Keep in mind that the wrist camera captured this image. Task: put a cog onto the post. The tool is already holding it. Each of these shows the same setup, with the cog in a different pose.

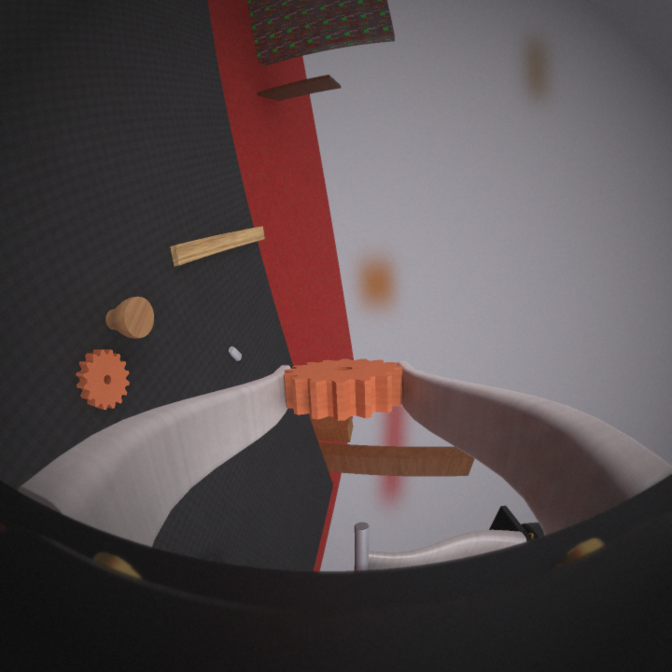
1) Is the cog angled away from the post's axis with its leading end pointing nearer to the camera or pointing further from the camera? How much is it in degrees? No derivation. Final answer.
0.1° nearer

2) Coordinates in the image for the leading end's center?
(344, 399)

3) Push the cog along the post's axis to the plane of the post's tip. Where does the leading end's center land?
(348, 526)

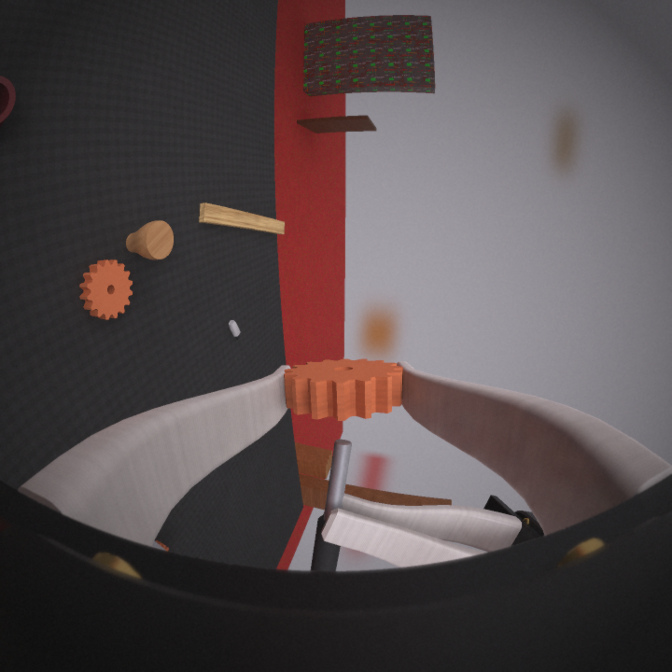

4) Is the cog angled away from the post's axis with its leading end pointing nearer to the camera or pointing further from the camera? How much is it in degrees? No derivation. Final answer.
8.8° further

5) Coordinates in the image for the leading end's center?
(344, 400)

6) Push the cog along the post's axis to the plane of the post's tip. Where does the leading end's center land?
(338, 441)

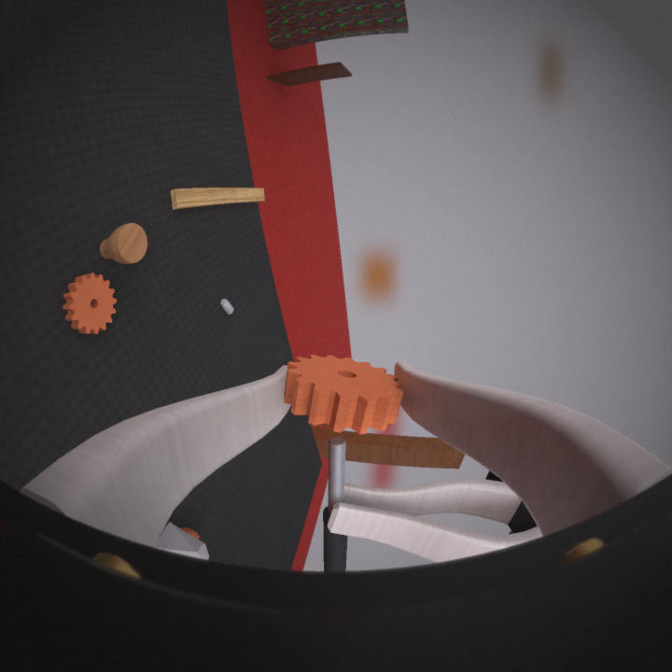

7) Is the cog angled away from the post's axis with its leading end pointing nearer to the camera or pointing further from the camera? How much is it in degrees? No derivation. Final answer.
5.6° further

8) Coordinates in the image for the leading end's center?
(340, 403)

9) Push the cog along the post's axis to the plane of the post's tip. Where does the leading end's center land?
(340, 440)

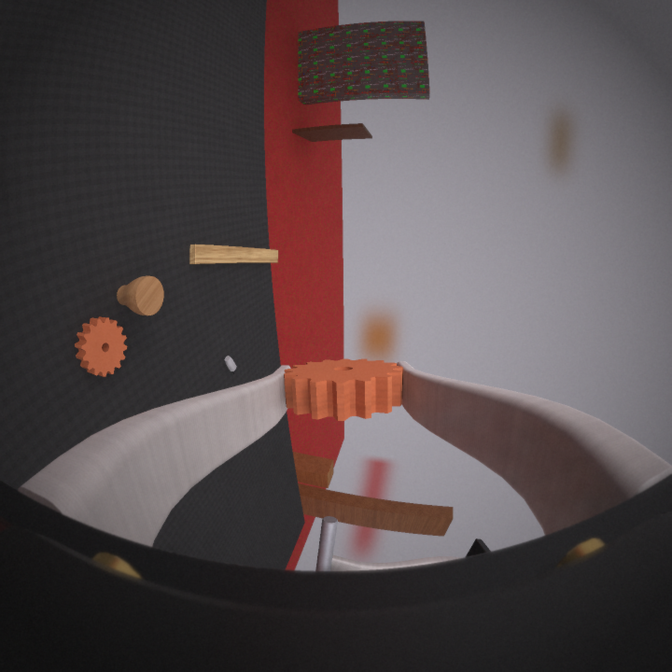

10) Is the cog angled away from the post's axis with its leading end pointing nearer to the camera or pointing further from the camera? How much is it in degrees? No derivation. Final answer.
9.6° further

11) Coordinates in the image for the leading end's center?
(344, 400)

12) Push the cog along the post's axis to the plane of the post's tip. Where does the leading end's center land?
(328, 525)
